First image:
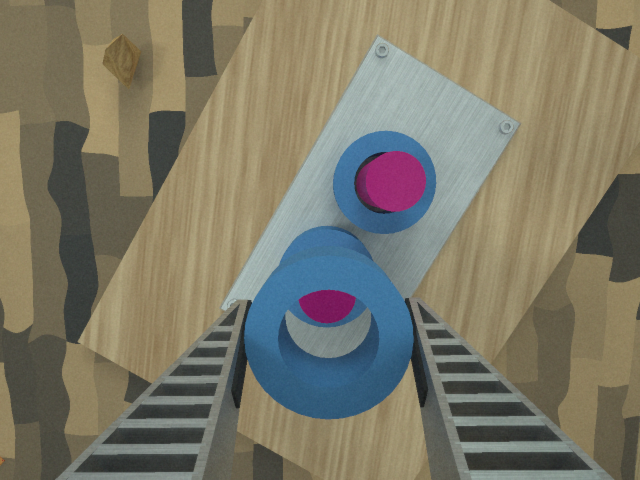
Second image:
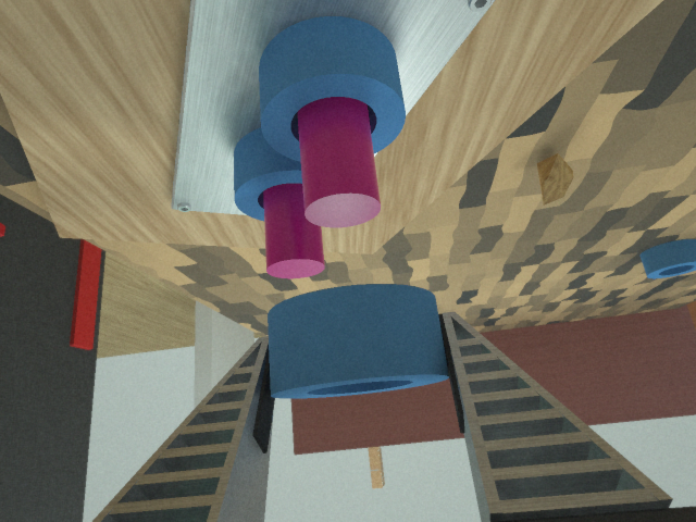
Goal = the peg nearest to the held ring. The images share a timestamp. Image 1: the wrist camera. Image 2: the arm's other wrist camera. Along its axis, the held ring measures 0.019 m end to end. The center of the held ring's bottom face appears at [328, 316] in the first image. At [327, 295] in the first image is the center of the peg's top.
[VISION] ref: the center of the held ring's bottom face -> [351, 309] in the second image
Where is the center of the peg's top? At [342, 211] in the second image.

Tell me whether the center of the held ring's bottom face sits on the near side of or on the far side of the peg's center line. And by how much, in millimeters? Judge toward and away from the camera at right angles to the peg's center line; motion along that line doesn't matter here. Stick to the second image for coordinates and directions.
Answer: far side, 0.2 mm
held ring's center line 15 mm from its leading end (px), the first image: [328, 333]
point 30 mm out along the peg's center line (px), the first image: [327, 320]
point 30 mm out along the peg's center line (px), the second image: [354, 321]
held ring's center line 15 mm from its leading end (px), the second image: [358, 370]
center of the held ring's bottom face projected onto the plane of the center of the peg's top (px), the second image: [341, 212]
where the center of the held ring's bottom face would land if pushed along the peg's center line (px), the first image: [327, 294]
